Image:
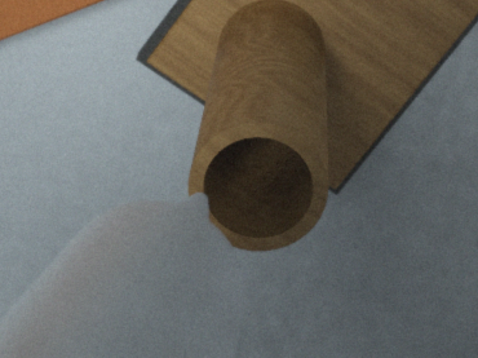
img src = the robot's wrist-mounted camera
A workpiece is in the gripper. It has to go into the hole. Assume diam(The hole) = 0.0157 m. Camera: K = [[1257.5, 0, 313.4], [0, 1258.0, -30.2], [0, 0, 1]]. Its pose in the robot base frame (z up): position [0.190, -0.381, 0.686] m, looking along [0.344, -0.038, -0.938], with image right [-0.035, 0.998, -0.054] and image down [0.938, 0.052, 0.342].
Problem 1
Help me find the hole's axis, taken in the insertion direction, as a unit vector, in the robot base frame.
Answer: [0.08, -0.05, -1.00]
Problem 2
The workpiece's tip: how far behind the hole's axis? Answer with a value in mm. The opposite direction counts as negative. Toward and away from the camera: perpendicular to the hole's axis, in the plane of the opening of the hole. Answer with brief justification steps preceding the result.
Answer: Tip at [199, 201], hole at [258, 188]
Gap along the axis ≈ 20.6 mm
Pushed straight in, it lands at [212, 135]
Its miss has a component of 46.2 px toward the viewer
Scale that way ≈ 6.51 px/mm
Offset = 46.2 / 6.51 = 7.1 mm
Answer: -7.1
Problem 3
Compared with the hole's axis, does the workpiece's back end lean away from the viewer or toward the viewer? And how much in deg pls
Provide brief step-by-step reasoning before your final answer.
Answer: If it were straight, the workpiece would be seen about 27° from end-on
It's seen about 12° from end-on
Its back end leans 27 - 12 = 15° toward the viewer, so its tip points away from the viewer
Answer: 15 degrees toward
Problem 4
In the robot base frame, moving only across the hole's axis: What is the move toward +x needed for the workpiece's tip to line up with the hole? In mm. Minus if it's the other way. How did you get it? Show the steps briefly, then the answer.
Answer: Move to the right ≈ 7.5 mm, along [0.11, 0.99, -0.04]
Move away from the viewer ≈ 7.1 mm, along [0.99, -0.11, 0.08]
x: 7.5 × 0.11 + 7.1 × 0.99 = 7.9 mm
Answer: 7.9
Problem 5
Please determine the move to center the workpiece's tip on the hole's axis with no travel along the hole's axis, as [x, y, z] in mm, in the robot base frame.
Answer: [7.9, 6.7, 0.3]
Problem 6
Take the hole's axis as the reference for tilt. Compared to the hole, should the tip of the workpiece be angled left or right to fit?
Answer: Left.
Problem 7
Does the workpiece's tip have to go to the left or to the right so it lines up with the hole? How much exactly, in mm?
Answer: 7.5 mm right
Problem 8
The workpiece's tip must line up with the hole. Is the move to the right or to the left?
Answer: right
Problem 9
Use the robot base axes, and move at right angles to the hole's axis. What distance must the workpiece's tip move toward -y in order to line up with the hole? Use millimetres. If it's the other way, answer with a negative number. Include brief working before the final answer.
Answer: Move to the right ≈ 7.5 mm, along [0.11, 0.99, -0.04]
Move away from the viewer ≈ 7.1 mm, along [0.99, -0.11, 0.08]
y: 7.5 × 0.99 + 7.1 × -0.11 = 6.6 mm
Answer: -6.6
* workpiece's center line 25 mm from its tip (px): [175, 247]
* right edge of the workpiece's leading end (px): [208, 202]
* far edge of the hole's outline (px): [250, 237]
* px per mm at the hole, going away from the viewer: 6.4
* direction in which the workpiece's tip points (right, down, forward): [0.01, -0.01, 1.00]
